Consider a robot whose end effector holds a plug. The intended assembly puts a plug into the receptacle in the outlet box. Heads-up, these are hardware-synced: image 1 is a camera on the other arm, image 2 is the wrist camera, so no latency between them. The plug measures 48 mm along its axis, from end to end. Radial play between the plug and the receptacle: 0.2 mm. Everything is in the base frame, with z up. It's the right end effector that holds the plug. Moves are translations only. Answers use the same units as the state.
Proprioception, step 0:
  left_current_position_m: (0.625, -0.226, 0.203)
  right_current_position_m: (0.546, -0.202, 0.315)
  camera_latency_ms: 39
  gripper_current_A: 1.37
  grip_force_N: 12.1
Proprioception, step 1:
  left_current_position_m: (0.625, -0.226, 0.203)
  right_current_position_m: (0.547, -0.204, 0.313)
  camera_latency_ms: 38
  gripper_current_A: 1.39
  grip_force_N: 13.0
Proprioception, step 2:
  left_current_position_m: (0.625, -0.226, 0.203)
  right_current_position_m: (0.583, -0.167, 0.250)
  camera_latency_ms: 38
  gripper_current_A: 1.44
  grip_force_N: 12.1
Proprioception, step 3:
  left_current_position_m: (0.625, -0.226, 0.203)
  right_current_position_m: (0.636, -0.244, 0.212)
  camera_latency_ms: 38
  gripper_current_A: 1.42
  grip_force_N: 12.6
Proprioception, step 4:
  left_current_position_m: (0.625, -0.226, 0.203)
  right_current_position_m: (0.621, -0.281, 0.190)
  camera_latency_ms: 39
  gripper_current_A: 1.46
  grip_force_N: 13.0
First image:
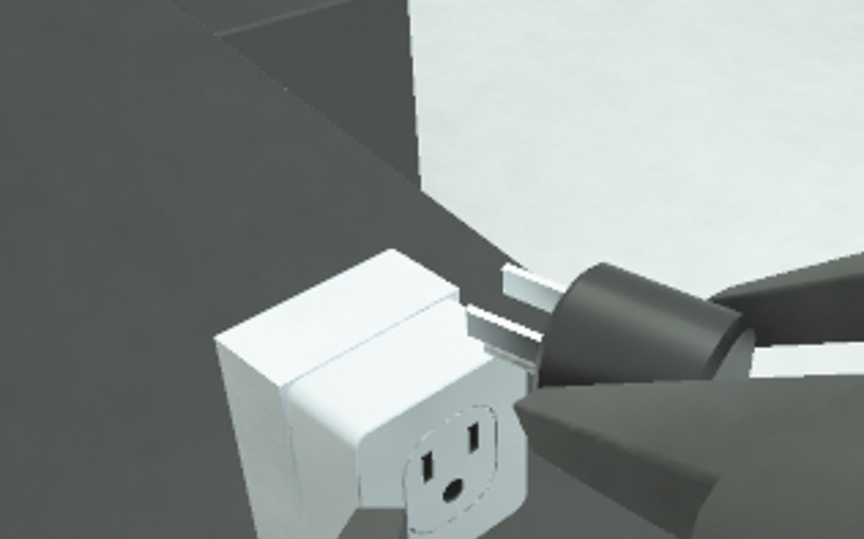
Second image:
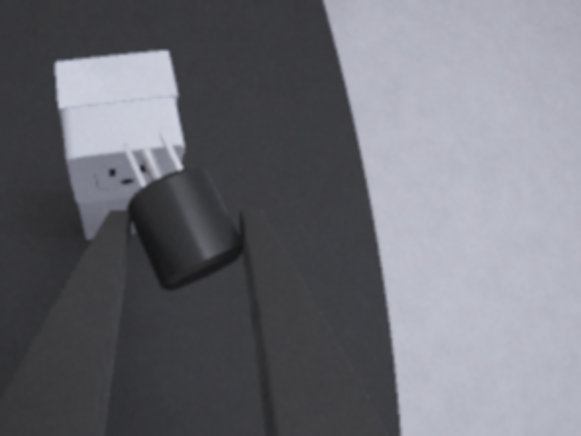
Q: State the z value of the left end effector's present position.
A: 0.203 m
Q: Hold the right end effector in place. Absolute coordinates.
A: (0.621, -0.281, 0.190)
